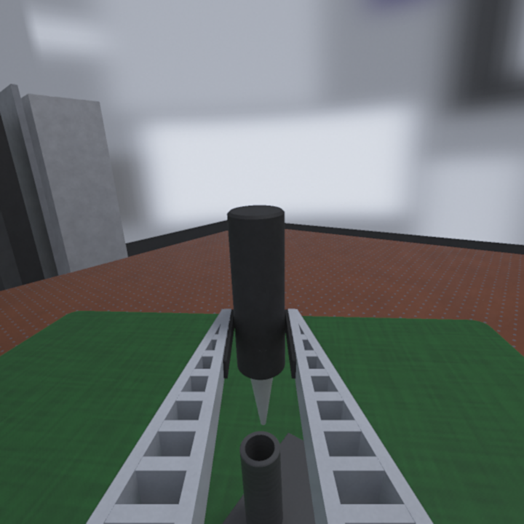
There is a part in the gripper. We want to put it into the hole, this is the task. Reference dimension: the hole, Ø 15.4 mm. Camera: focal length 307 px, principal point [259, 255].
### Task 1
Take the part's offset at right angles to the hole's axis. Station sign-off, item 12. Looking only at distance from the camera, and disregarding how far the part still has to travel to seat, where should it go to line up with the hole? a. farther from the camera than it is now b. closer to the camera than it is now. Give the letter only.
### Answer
a
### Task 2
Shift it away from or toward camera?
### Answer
Away
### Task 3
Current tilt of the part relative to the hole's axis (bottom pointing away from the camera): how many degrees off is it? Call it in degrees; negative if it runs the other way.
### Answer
4
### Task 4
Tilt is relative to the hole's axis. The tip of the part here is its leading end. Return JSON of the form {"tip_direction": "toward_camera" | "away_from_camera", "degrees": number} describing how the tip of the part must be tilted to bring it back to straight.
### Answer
{"tip_direction": "toward_camera", "degrees": 4}
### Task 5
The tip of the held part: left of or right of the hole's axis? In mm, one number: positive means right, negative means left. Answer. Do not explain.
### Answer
2.5
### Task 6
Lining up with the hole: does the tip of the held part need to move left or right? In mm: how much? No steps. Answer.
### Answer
left, 2.5 mm
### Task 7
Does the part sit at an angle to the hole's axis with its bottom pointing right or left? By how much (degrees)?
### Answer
left, 1 degree
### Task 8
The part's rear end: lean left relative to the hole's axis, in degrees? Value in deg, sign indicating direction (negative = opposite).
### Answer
-1
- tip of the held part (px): [263, 422]
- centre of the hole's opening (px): [259, 447]
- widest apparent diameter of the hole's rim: 30 px
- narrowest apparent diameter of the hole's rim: 26 px
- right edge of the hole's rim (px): [274, 446]
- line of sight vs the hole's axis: 42 degrees
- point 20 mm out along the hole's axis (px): [257, 415]
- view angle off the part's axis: 41 degrees
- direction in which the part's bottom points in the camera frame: [0.03, 0.94, 0.34]
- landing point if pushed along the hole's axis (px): [265, 454]
